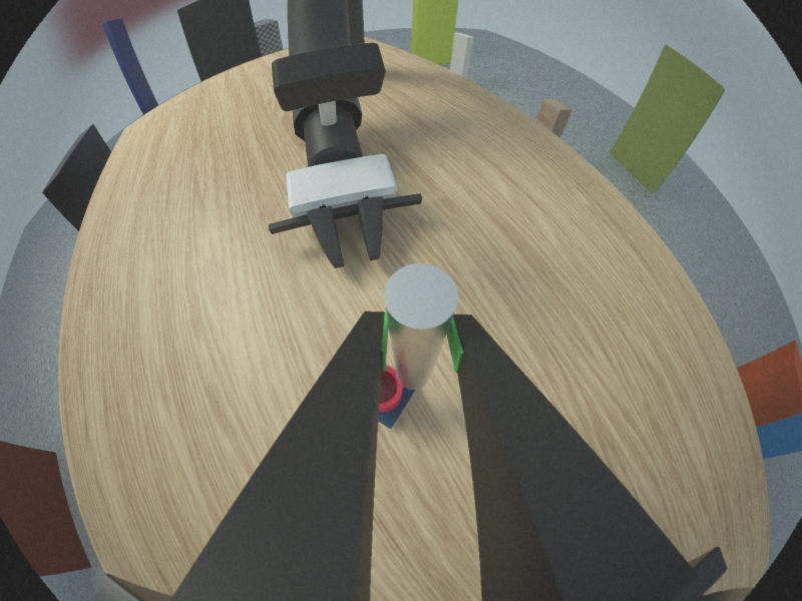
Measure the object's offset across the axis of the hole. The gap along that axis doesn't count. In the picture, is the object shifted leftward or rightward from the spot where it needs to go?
It's shifted rightward.
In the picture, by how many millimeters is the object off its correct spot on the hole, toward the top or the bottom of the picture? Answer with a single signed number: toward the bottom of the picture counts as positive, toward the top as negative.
-6.9 mm
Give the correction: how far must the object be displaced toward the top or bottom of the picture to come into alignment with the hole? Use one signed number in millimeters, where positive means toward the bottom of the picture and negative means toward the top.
+6.9 mm
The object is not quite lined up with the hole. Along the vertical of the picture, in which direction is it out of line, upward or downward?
Upward
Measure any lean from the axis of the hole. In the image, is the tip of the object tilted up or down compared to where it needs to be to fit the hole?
down
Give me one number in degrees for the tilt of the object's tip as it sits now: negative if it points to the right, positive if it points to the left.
-2°
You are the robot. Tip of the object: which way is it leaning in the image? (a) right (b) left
a
